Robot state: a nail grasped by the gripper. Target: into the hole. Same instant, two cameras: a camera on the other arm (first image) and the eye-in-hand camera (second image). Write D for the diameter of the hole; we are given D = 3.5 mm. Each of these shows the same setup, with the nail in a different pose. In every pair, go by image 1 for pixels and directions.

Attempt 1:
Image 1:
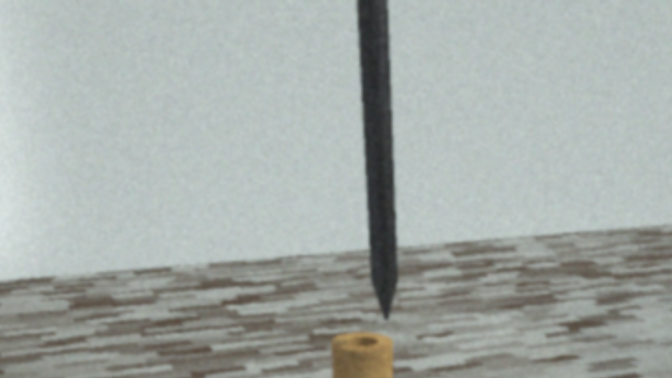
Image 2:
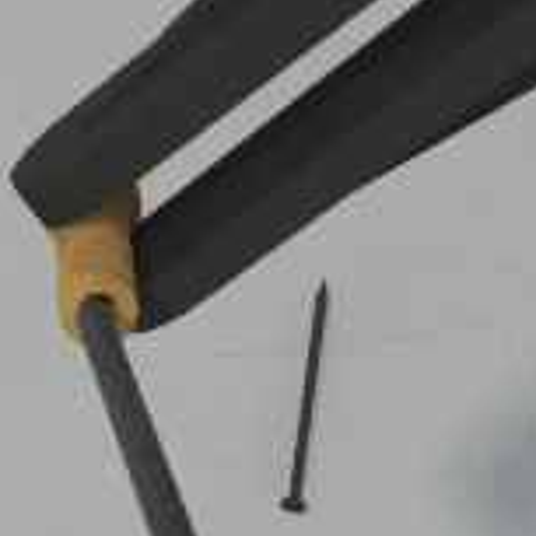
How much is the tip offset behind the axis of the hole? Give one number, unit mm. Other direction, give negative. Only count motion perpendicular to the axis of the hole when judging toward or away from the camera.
-0.5
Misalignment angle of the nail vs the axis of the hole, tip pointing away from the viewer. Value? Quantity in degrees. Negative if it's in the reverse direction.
+6
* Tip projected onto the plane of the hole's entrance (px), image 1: (386, 342)
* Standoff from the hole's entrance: 2.6 mm

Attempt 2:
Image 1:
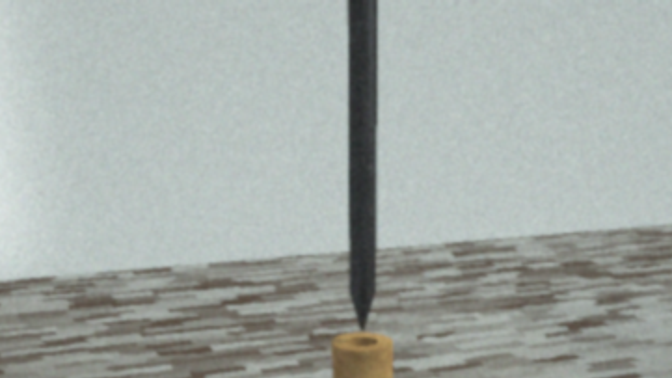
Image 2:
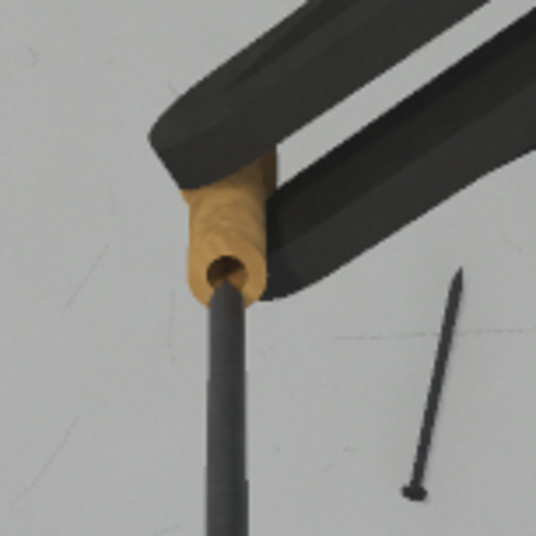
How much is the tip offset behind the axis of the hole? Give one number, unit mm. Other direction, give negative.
0.0
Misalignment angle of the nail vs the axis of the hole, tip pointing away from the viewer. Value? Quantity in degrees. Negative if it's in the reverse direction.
0
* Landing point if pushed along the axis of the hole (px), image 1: (362, 341)
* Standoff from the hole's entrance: 1.3 mm
